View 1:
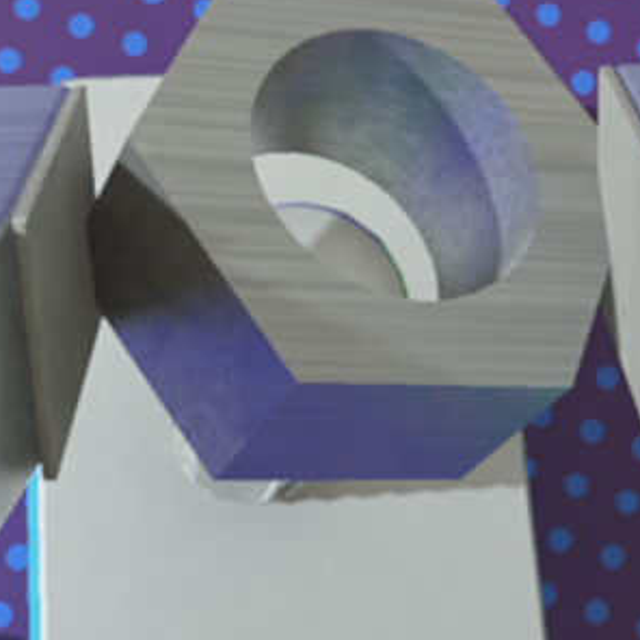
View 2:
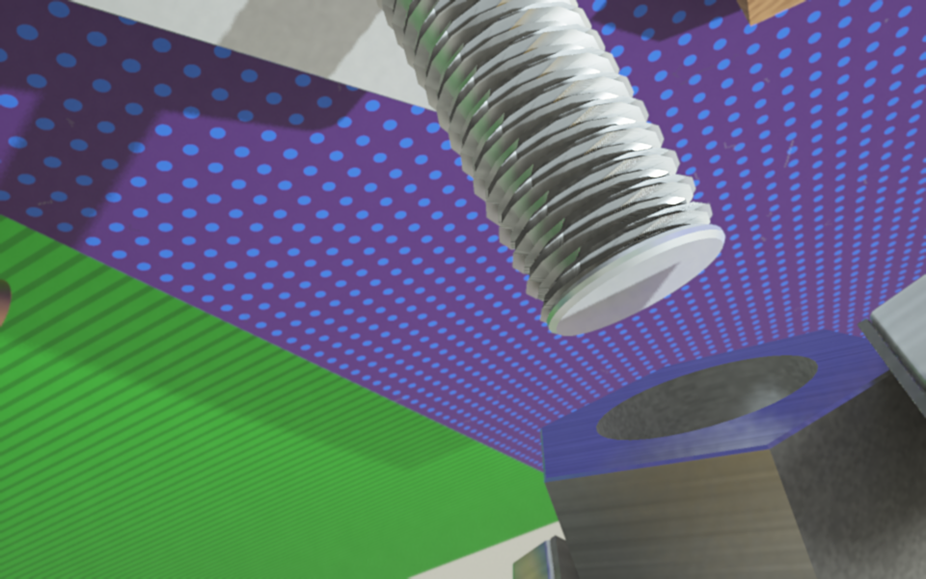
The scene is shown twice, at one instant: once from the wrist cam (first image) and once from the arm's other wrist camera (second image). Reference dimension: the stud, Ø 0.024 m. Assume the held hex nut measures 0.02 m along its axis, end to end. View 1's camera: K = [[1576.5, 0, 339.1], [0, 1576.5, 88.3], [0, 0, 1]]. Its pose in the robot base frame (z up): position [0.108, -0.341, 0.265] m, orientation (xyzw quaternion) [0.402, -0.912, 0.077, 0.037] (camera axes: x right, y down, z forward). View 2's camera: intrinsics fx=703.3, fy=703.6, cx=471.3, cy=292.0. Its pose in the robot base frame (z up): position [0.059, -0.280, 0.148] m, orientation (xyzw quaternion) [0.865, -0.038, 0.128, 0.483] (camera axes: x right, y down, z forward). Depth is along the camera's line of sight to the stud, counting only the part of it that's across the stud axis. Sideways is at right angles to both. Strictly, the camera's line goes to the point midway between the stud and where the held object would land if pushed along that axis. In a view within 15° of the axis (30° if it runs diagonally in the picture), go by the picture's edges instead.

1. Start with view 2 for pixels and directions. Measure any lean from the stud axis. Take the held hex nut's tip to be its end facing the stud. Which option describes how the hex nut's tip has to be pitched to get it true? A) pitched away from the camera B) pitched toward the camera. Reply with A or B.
A
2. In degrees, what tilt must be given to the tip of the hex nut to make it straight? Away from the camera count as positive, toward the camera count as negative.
+18.3°
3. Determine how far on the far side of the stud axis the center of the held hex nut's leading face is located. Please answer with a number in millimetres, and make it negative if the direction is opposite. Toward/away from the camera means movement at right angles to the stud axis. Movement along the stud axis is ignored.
0.9
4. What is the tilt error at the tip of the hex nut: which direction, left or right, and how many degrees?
Right, 9.7°
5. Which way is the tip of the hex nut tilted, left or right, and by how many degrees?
Right, 9.7 degrees
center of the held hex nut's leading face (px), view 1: (310, 273)
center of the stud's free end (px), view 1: (295, 314)
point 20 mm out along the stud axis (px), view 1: (316, 267)
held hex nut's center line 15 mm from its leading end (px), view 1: (373, 191)
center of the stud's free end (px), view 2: (638, 290)
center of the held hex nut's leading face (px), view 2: (701, 394)
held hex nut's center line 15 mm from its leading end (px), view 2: (746, 518)
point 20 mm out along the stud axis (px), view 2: (728, 445)
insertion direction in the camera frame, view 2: [-0.41, -0.85, 0.33]
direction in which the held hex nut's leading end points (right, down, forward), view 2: [-0.35, -0.94, -0.01]
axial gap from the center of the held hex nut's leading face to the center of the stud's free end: 13.9 mm
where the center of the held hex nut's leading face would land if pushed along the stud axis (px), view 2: (640, 291)
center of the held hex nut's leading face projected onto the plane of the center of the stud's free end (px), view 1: (296, 305)
